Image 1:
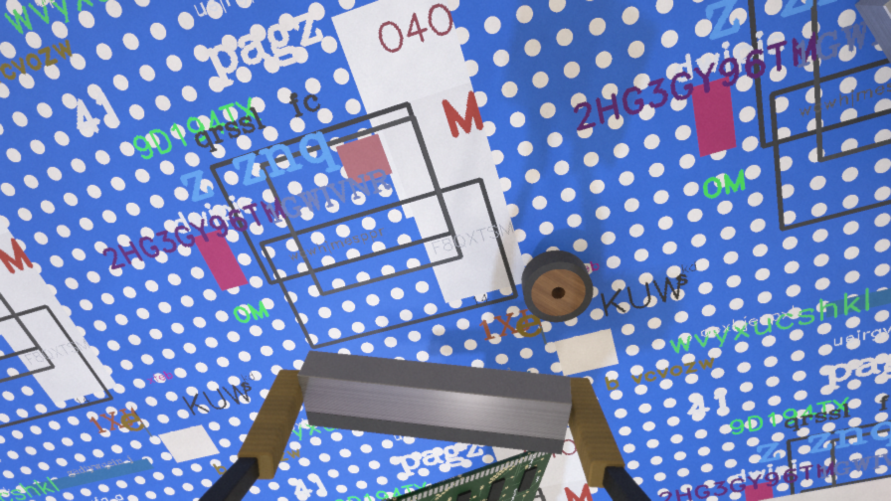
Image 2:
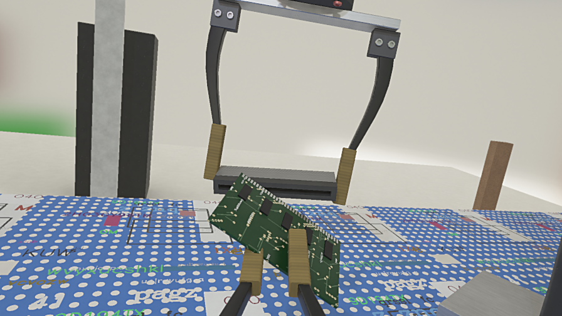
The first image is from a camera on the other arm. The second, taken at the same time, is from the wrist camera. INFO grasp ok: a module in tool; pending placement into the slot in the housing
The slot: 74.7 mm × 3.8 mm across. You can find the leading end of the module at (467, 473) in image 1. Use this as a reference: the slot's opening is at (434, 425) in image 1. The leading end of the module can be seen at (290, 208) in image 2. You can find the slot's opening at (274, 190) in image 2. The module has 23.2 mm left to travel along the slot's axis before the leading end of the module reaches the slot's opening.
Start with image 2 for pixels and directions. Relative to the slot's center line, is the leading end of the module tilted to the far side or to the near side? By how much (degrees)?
Far side, 0.1°
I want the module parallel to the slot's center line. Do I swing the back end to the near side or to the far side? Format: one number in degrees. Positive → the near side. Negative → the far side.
-0.1
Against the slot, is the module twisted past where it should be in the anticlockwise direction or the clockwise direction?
clockwise
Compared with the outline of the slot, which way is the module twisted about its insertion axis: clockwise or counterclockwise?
It's twisted clockwise.
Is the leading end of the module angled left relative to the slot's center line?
No
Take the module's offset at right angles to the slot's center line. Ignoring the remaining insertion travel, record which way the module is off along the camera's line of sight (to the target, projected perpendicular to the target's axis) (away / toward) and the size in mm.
Toward, 1.6 mm
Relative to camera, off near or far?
Near
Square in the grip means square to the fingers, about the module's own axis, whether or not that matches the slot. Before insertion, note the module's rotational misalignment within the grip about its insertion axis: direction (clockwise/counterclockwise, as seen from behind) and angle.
Clockwise, 32.0°
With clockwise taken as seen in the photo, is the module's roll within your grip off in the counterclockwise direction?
No
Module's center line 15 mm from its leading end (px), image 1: (461, 497)
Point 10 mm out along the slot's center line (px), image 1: (434, 444)
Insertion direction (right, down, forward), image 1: [0.00, -0.81, -0.58]
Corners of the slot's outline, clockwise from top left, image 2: (218, 184), (331, 191), (331, 196), (218, 189)
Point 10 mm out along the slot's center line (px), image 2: (273, 197)
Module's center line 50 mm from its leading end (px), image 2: (274, 260)
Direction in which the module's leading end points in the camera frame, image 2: [0.18, -0.35, 0.92]
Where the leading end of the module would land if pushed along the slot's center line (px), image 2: (292, 190)
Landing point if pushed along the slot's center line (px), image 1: (469, 432)
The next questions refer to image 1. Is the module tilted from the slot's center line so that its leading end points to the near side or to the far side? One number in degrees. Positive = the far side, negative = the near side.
-0.4
